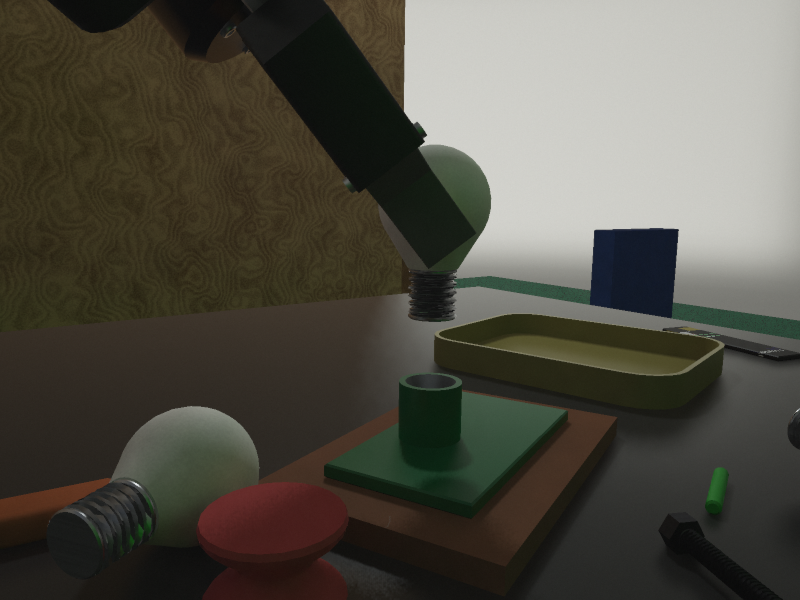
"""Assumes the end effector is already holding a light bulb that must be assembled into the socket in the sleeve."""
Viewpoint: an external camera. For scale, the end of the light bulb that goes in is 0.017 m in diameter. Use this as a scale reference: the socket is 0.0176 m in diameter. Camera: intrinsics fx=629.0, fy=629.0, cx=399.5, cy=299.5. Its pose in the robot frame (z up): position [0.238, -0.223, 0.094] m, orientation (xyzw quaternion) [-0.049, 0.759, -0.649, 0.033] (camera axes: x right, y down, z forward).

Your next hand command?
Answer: It's lined up and straight, so push it straight in.
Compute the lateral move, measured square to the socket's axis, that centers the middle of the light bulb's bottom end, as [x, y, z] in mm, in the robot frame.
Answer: [0.0, -0.1, 0.0]
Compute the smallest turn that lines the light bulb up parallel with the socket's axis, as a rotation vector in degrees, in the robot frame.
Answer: [0, 0, 0]
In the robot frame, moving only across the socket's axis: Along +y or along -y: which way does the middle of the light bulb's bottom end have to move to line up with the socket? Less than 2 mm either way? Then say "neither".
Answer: neither
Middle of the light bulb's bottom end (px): [431, 317]
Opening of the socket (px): [430, 381]
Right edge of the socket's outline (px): [455, 381]
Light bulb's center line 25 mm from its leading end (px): [433, 244]
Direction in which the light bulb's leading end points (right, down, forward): [-0.01, 0.99, 0.16]
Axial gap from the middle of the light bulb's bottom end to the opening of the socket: 22.4 mm
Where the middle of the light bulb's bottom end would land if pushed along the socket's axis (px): [430, 381]
